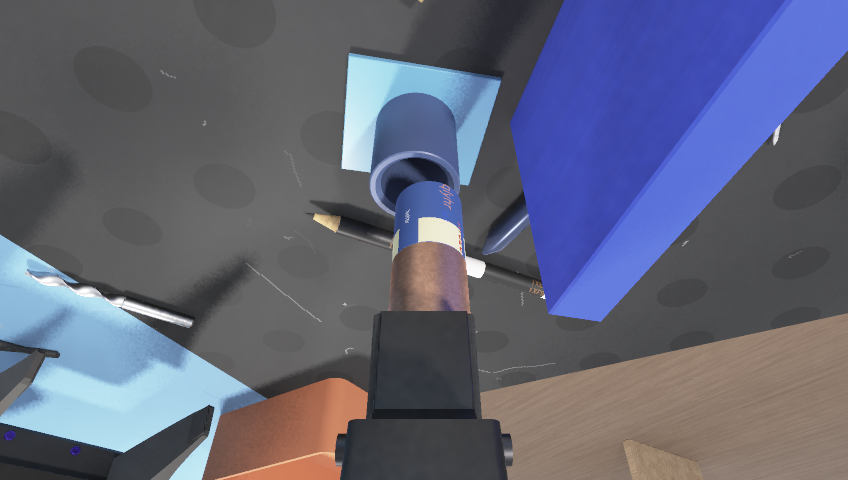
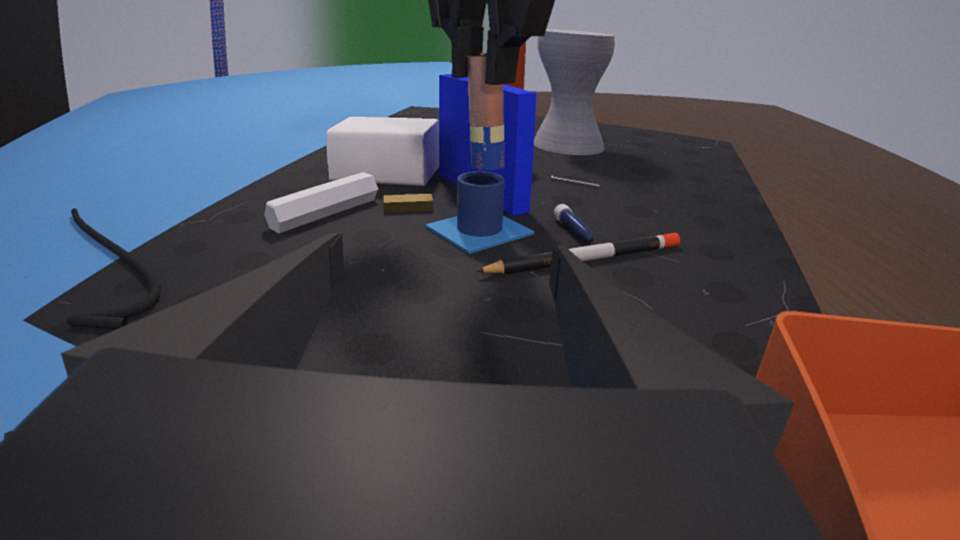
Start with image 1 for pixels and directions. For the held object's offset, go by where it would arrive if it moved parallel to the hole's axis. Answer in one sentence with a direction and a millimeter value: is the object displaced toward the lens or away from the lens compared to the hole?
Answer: It is displaced 1.5 mm away from the lens.

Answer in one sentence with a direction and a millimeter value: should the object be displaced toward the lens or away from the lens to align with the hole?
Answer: It should be displaced 1.5 mm toward the lens.

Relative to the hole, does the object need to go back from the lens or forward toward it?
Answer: Forward toward the lens, 1.5 mm.

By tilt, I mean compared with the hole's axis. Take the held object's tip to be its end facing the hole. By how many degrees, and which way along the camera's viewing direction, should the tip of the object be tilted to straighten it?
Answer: 4° toward the camera

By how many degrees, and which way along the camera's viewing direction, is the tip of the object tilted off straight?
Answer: 4° away from the camera

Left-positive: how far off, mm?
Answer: -4.5 mm
